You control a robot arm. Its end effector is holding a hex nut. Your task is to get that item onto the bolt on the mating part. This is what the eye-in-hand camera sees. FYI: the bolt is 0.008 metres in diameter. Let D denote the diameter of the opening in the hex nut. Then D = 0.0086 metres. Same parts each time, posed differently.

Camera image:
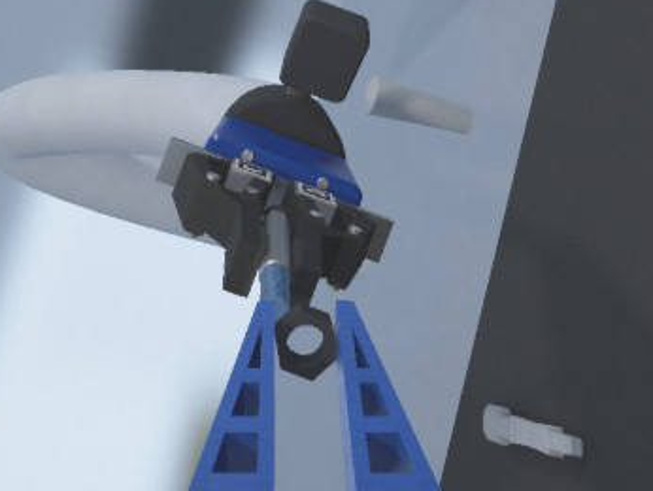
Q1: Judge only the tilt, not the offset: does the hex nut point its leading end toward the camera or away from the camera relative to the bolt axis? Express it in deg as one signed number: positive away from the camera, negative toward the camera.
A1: 7

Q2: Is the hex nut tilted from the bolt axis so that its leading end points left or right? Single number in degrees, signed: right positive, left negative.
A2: -2

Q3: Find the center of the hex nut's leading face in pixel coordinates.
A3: (304, 334)

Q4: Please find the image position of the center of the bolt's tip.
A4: (274, 313)

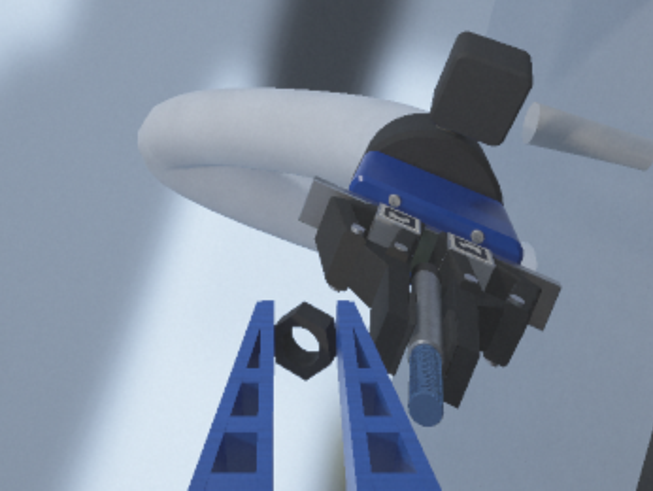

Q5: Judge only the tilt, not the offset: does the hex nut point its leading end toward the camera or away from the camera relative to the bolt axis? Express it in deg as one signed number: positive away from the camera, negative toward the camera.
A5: -2

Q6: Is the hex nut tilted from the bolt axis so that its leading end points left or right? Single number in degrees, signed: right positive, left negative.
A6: 7

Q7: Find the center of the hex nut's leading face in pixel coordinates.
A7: (309, 332)

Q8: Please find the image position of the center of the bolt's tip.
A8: (425, 410)

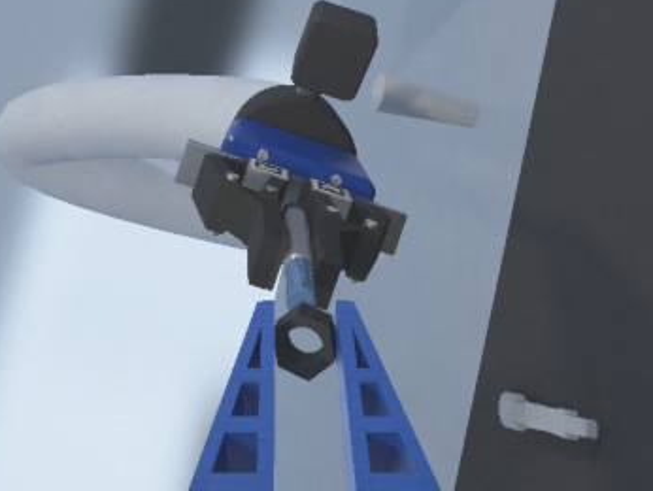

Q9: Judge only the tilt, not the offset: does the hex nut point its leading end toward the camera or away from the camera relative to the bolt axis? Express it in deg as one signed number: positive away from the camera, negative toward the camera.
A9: 3

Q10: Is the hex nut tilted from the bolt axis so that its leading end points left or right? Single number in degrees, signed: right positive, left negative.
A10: 10

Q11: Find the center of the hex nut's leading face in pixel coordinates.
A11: (307, 333)

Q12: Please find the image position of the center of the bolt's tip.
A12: (301, 303)

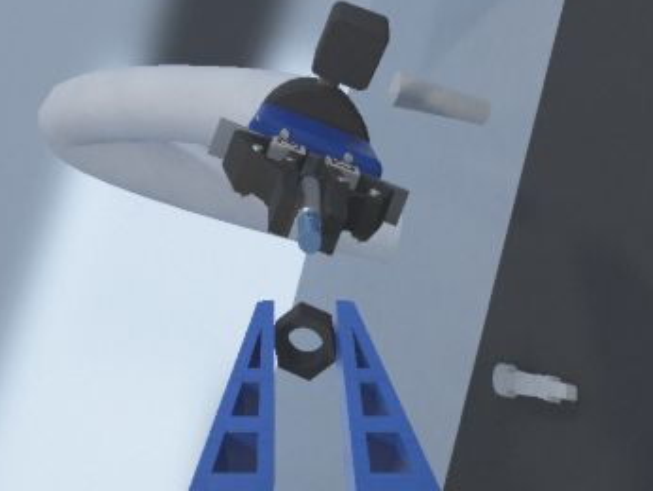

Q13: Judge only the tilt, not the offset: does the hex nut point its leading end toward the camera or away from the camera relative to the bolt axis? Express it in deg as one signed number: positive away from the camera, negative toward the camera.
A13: 0

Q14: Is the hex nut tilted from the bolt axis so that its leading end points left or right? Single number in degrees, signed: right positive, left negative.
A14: 4

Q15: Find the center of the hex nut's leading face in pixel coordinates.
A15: (306, 332)

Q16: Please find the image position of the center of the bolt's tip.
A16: (309, 242)

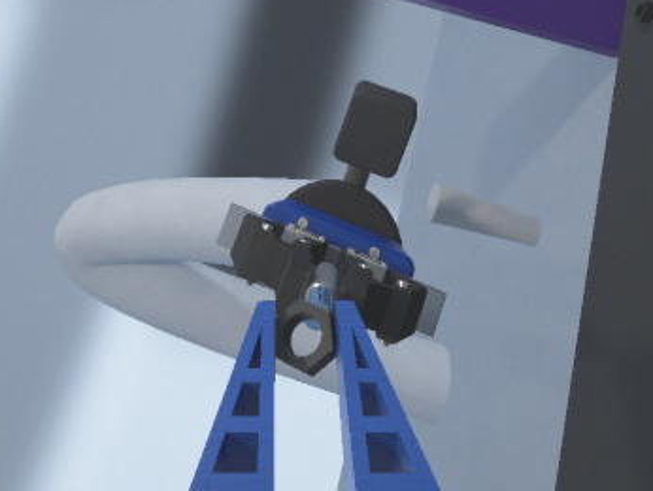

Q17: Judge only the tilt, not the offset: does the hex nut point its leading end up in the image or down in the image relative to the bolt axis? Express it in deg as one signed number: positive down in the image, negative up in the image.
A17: 23

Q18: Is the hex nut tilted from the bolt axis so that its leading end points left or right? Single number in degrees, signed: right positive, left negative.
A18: 11

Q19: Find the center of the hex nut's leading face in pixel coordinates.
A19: (309, 340)

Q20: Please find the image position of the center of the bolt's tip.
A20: (316, 315)

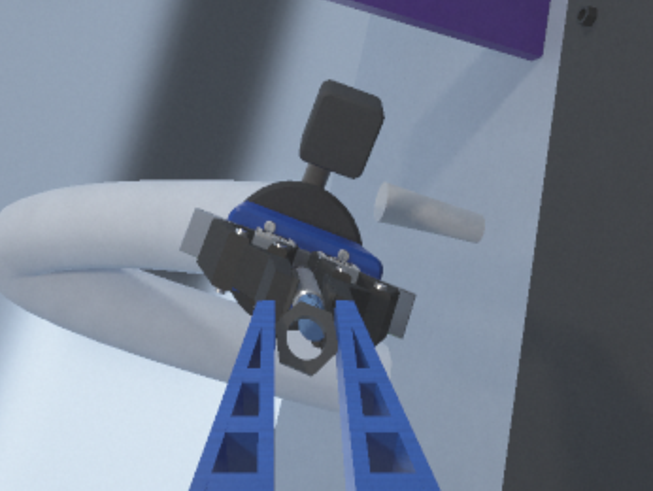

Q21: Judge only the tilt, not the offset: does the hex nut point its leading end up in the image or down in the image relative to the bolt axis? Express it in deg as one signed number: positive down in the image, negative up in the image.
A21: 18

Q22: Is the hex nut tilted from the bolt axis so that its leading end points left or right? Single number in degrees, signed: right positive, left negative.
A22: 0

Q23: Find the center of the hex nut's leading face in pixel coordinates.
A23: (305, 339)

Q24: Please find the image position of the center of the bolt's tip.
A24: (314, 325)
